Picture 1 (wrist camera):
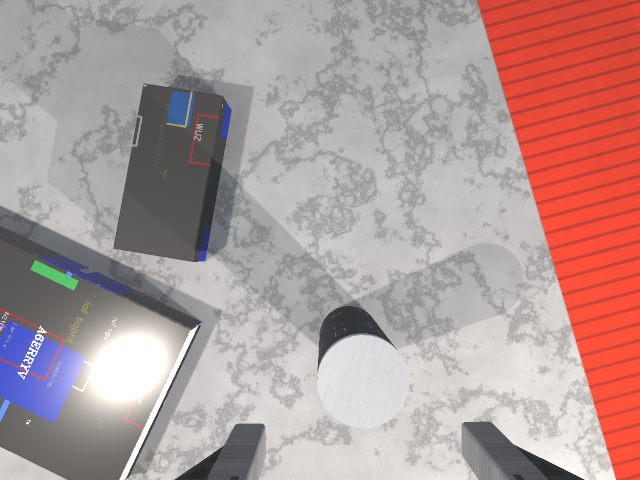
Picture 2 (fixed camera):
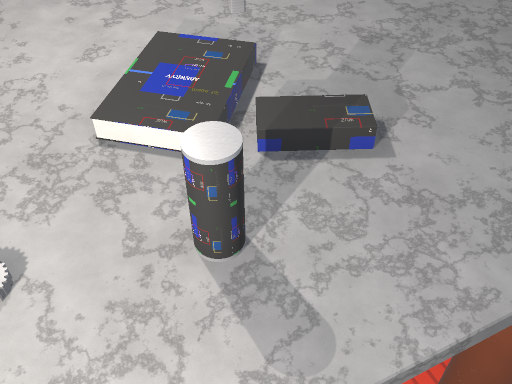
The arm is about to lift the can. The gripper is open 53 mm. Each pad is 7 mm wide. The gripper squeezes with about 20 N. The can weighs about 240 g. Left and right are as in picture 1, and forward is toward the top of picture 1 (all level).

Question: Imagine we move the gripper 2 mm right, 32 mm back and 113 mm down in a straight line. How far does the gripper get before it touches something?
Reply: All the way
